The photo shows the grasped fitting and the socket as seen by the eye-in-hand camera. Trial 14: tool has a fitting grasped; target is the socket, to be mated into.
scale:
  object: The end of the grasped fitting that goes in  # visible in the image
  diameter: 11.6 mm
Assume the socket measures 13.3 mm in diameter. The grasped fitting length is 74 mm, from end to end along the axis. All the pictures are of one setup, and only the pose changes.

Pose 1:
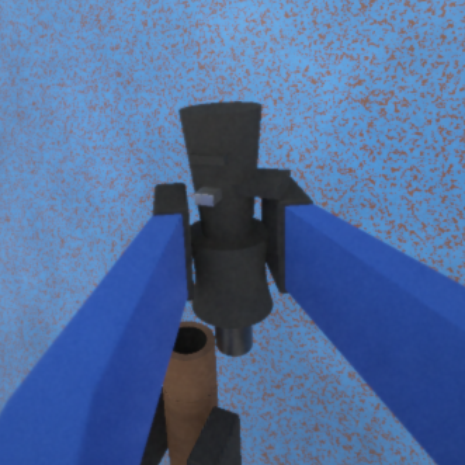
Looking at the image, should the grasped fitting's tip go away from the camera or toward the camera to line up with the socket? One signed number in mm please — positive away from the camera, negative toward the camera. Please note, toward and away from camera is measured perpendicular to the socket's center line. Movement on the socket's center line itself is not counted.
+7

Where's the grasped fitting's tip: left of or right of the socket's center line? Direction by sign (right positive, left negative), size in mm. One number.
+15
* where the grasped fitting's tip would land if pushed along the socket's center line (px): (234, 354)
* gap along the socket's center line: 4 mm

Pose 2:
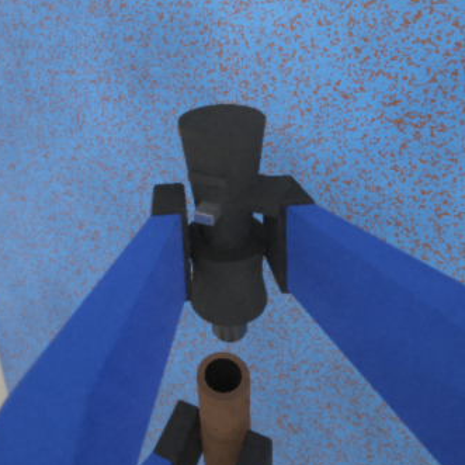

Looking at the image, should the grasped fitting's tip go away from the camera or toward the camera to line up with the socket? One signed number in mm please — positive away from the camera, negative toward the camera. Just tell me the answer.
0

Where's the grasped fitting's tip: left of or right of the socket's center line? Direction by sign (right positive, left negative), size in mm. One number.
+3
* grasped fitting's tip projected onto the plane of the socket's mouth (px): (231, 374)
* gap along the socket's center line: 22 mm

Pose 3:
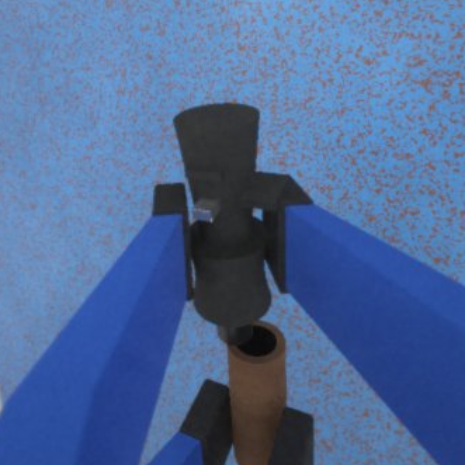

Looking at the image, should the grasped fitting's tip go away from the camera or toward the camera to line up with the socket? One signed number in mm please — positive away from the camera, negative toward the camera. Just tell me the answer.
-3

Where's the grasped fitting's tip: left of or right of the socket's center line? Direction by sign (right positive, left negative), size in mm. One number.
-6
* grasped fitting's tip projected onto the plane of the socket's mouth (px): (235, 334)
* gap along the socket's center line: 1 mm

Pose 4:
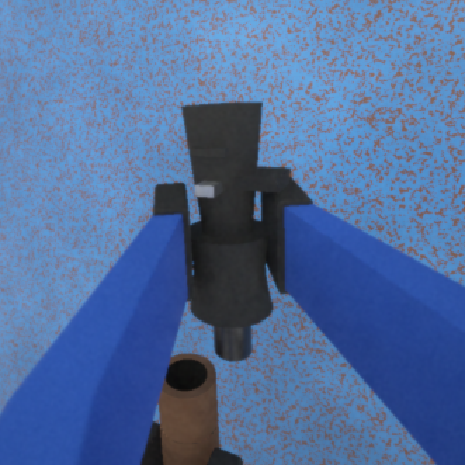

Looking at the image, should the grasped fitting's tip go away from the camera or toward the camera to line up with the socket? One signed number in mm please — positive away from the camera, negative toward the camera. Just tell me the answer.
+1

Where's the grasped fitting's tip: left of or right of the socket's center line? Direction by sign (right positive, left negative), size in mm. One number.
+15
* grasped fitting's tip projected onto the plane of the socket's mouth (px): (234, 374)
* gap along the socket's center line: 9 mm

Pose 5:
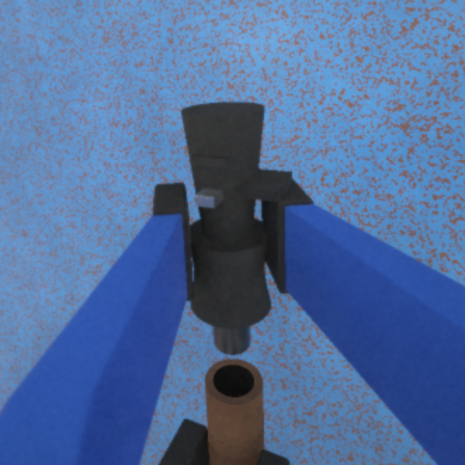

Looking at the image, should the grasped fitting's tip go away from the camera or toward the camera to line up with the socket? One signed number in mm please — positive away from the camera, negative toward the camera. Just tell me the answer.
0

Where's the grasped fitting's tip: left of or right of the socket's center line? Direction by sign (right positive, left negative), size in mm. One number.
0
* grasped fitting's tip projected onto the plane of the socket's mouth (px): (233, 380)
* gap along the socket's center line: 14 mm

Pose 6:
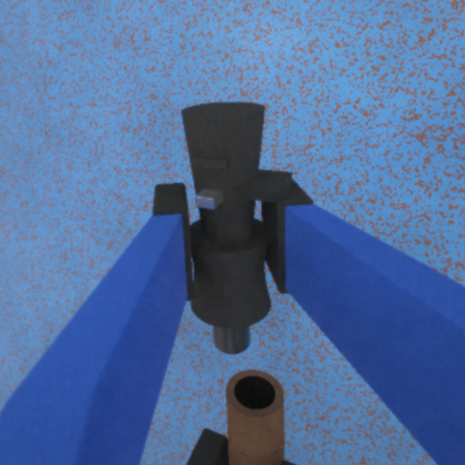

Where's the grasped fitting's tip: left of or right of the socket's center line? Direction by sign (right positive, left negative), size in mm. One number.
-7
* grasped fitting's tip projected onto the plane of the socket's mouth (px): (233, 391)
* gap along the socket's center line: 19 mm
